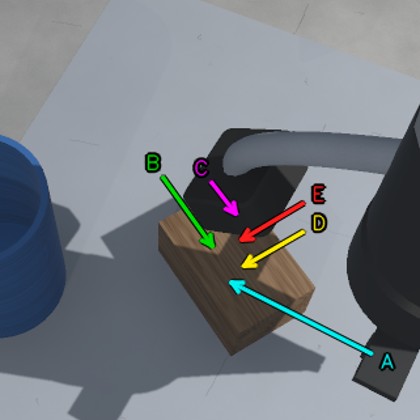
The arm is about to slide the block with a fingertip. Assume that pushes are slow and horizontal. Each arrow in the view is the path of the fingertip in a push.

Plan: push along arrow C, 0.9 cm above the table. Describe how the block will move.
It slides, and turns clockwise by about 10° (seen from above).
